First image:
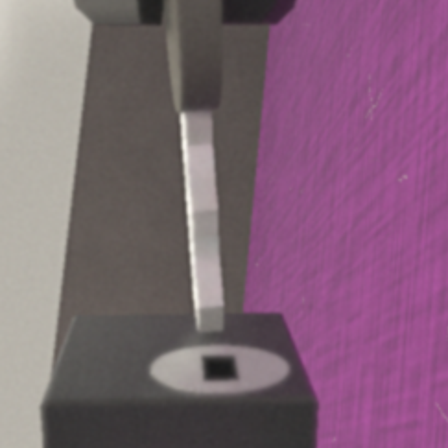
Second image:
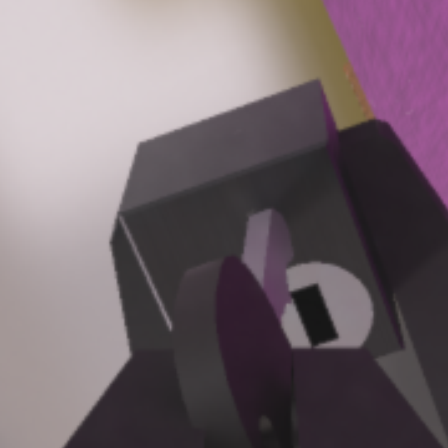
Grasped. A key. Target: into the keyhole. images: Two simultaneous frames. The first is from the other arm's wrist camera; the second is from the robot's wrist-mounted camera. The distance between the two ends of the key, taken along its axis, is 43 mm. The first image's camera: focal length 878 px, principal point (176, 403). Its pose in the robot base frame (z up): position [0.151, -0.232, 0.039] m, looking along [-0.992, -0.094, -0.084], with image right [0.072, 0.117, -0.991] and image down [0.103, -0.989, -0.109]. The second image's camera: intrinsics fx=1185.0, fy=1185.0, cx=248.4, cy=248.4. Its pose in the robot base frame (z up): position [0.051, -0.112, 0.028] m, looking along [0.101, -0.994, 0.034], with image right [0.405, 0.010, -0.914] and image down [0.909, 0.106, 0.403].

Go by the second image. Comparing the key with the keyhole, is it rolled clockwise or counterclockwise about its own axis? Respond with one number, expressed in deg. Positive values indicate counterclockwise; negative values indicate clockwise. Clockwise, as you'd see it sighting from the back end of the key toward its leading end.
3
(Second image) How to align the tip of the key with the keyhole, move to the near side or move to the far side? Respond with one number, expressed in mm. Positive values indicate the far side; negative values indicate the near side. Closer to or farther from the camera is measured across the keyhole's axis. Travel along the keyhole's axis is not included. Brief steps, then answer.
The second image: leading end at (274, 226), keyhole at (314, 315)
The first image: leading end at (210, 328), keyhole at (219, 367)
Let g be the gap along the axis, d the offset away from the second image's camera, and s the offset to the right in the second image
s ≈ -3.7 mm
In the second image it looks -9.4 mm out along the axis: 0.46 g + 0.89 d + 0.03 s = -9.4
In the first image it looks 4.0 mm out along the axis: 0.94 g - 0.33 d - 0.08 s = 4.0
Solving: g = 0.2 mm, d = -10.6 mm
Answer: 10.6
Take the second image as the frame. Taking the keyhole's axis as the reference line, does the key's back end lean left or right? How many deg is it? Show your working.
Leading end at (274, 226)
30 mm back along its center line: (256, 387)
If it were straight, that would be at (276, 375)
The difference has a component of 20.5 px left
At about 12.62 px/mm, that's 20.5 / 12.62 = 1.6 mm
Its back end leans asin(1.6 / 30) = 3° that way, so its leading end points right
Answer: Left, 3°
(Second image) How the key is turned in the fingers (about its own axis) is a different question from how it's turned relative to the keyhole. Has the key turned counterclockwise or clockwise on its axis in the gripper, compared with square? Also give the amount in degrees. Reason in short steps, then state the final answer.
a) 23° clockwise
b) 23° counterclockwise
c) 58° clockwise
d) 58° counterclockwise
Across its leading end, its midline runs from (263, 230) to (285, 222)
Square in the fingers, that would run from (262, 225) to (286, 226)
So it's rolled about 23° counterclockwise
Answer: b
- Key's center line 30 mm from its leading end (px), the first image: (189, 3)
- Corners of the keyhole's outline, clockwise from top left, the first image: (200, 355), (234, 354), (240, 381), (203, 382)
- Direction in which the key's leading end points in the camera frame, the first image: [0.08, 0.92, 0.39]
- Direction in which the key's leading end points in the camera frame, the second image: [0.07, -0.44, 0.89]
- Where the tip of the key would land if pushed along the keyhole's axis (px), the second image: (274, 225)
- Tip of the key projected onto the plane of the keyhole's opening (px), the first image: (210, 330)
